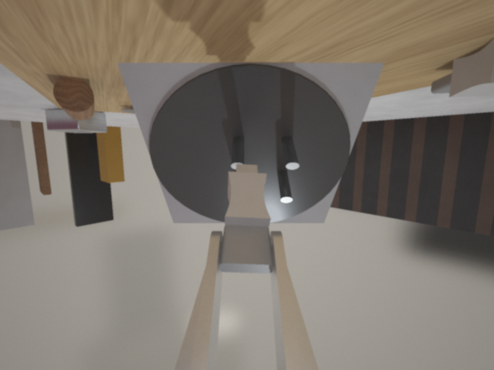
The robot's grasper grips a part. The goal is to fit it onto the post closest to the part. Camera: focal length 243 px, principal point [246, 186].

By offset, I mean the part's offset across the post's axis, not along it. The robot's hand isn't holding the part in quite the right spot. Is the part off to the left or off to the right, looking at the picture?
It's off to the right.
